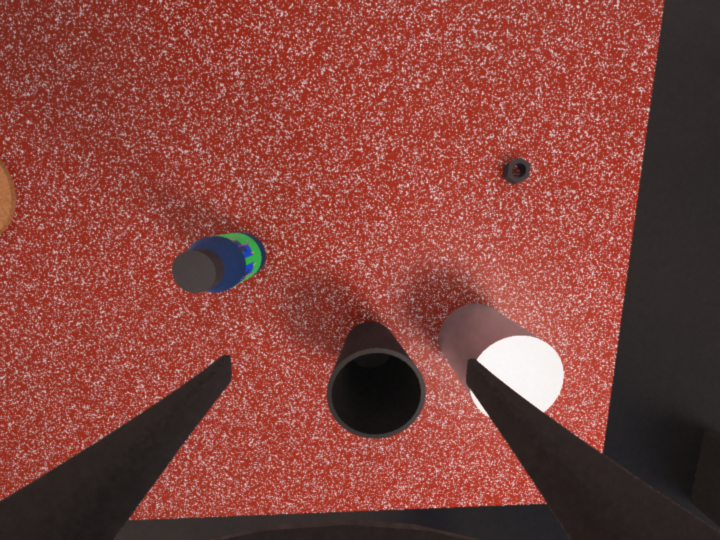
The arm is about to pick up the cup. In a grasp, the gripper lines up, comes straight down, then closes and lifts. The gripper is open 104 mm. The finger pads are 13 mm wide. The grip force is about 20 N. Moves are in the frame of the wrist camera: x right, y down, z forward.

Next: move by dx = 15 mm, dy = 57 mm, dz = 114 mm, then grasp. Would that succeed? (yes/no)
yes

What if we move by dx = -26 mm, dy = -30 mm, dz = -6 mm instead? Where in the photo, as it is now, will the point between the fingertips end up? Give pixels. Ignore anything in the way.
(288, 303)

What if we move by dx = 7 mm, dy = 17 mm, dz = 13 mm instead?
(365, 393)

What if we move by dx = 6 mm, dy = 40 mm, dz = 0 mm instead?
(364, 460)

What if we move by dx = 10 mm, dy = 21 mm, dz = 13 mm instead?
(371, 402)
